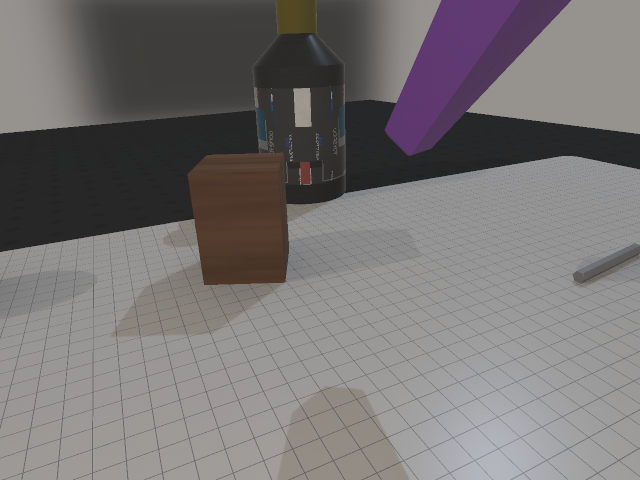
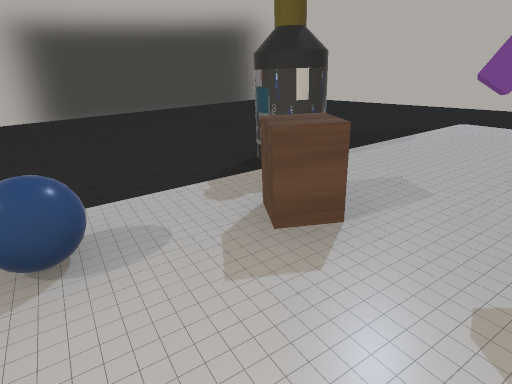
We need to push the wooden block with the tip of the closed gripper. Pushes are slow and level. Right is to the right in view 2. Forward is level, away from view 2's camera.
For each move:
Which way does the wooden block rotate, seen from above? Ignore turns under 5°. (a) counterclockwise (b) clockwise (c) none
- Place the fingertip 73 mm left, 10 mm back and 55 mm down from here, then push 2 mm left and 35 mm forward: c
